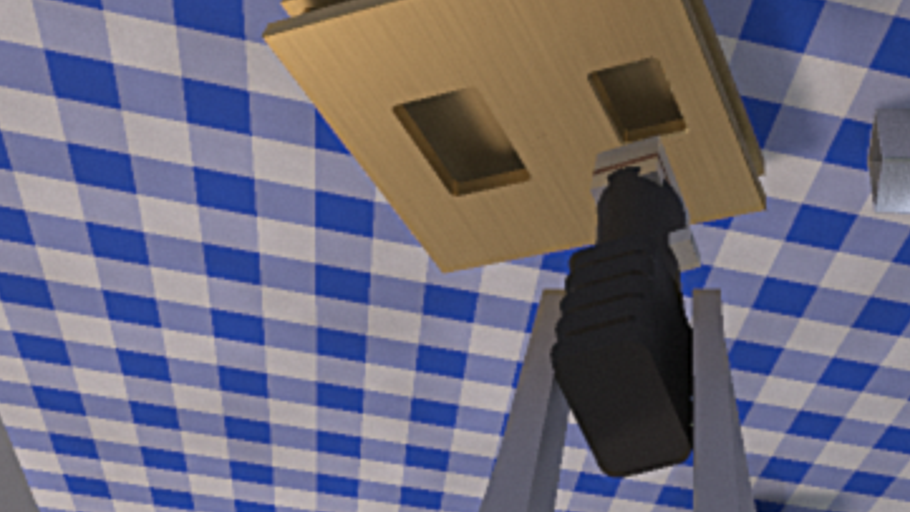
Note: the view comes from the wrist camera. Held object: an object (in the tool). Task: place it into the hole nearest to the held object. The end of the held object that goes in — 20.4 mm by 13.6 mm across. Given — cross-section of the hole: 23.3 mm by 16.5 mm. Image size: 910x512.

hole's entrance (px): [639, 103]
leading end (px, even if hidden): [644, 183]
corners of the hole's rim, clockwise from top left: [588, 74], [656, 58], [688, 131], [624, 145]
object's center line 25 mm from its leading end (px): [638, 247]
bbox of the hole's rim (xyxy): [588, 58, 688, 145]
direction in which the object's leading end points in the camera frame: [0.01, -0.44, 0.90]
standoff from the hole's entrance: 28.7 mm
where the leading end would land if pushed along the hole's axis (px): [652, 95]
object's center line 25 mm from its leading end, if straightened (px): [636, 275]
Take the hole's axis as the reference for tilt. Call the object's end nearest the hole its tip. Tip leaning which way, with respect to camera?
Away from the camera.
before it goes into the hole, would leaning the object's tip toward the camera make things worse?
no
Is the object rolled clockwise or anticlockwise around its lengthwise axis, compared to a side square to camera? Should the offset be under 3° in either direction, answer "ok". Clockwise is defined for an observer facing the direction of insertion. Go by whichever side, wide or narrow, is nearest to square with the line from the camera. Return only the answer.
anticlockwise
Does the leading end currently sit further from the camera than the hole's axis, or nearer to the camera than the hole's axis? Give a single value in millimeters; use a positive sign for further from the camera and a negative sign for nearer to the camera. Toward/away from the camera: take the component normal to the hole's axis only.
-3.0
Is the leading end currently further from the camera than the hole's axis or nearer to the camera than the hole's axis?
nearer
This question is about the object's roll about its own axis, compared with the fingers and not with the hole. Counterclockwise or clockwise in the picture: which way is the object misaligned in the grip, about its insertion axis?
counterclockwise
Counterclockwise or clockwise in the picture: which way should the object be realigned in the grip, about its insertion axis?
clockwise
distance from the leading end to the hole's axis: 4.1 mm
